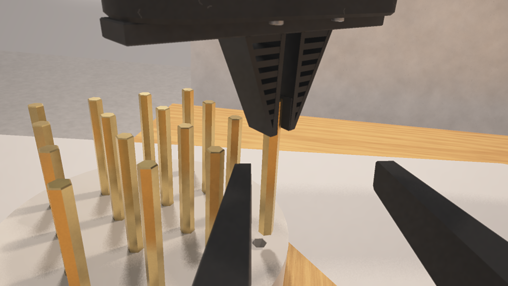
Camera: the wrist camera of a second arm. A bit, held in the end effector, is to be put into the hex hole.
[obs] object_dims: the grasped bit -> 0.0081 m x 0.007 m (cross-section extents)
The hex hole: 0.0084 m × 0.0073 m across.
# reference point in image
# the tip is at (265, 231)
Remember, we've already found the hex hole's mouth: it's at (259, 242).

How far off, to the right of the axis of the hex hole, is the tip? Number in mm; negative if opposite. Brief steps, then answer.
Tip at (265, 231), hex hole at (259, 242)
Gap along the axis ≈ 11.2 mm
Pushed straight in, it lands at (264, 247)
Its miss has a component of 5.2 px to the right
Scale that way ≈ 1.79 px/mm
Offset = 5.2 / 1.79 = 2.9 mm
So: 2.9
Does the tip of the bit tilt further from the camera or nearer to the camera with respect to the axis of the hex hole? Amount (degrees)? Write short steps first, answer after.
If it were straight, the bit would be seen about 51° from end-on
It's seen about 50° from end-on
Its tail end leans 51 - 50 = 1° nearer to the camera, so its tip points further from the camera
So: 1 degree further
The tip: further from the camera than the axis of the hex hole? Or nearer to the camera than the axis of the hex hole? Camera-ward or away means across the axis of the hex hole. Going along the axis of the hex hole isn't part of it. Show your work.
Tip at (265, 231), hex hole at (259, 242)
Gap along the axis ≈ 11.2 mm
Pushed straight in, it lands at (264, 247)
Its miss has a component of 4.7 px nearer to the camera
Scale that way ≈ 1.23 px/mm
Offset = 4.7 / 1.23 = 3.8 mm
So: Nearer
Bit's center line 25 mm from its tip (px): (268, 192)
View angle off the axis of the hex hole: 49 degrees
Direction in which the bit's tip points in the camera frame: [-0.03, 0.90, 0.43]
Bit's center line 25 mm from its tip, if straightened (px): (269, 192)
